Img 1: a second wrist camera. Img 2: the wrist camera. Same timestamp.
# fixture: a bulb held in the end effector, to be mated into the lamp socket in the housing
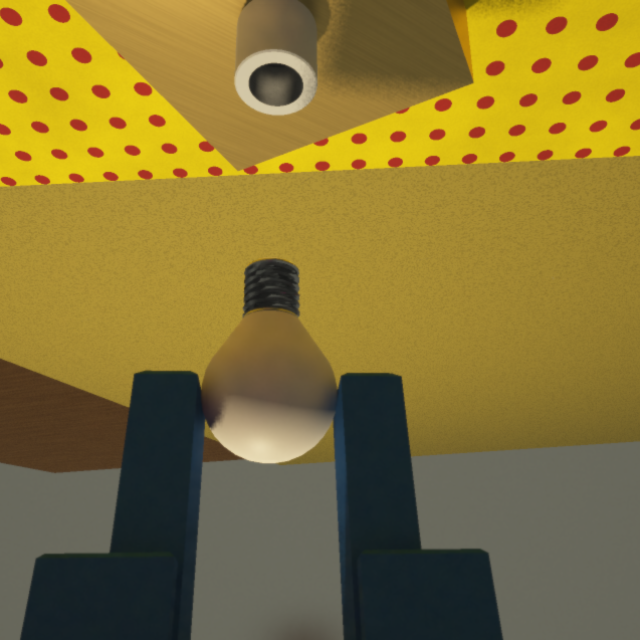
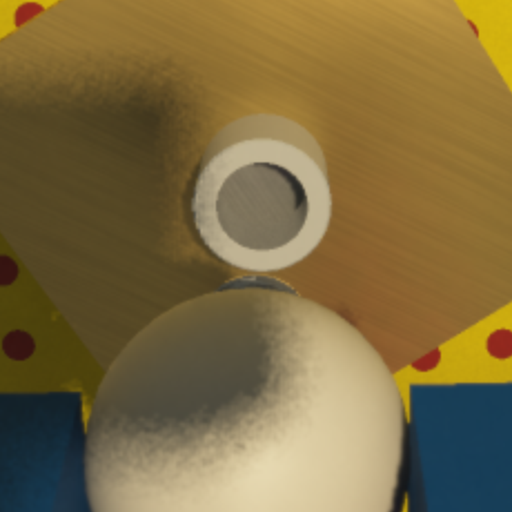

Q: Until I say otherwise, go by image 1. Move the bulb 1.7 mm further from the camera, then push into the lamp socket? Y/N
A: No. That move goes the wrong way. Shift the bulb 1.7 mm nearer to the camera. Then guide it straight in.
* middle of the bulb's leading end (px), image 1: (272, 270)
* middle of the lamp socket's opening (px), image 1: (276, 85)
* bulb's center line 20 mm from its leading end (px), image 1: (270, 345)
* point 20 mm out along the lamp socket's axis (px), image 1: (274, 146)
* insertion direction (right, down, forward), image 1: [0.00, -0.96, 0.29]
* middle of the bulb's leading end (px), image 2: (255, 325)
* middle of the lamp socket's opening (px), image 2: (262, 206)
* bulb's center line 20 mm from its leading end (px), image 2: (251, 397)
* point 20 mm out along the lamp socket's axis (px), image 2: (260, 245)
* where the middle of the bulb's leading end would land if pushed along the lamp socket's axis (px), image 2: (262, 196)
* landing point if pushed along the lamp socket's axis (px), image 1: (275, 90)
